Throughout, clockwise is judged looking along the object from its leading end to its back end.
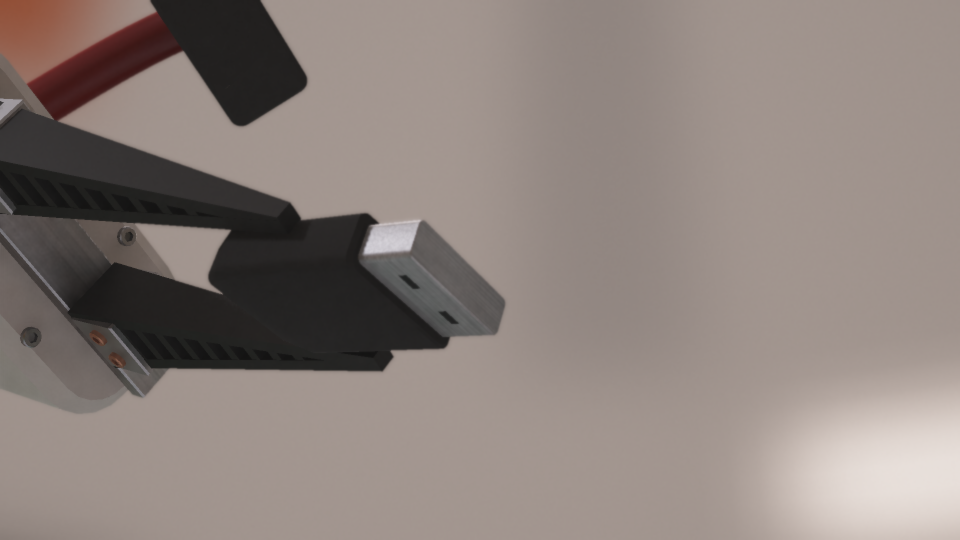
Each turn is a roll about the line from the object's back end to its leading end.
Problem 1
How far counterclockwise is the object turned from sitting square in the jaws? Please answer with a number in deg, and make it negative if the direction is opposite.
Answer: 14
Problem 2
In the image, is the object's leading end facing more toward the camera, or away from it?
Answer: Toward
